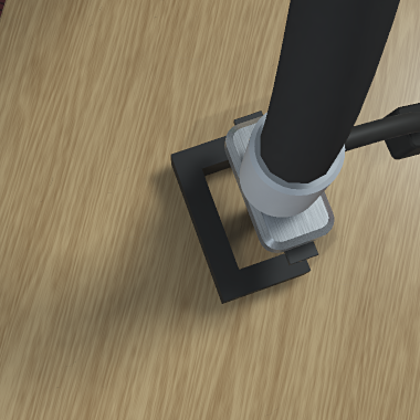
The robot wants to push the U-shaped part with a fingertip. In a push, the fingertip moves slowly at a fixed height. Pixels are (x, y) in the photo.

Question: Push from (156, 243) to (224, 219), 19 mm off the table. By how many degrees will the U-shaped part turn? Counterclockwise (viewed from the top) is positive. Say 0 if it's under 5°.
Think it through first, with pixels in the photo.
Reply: In the photo, it goes mostly right.
The center of mass is at (226, 219).
The push's line passes through the center of mass.
Pushing right, through the center of mass, slides it with almost no turn.
Answer: 0
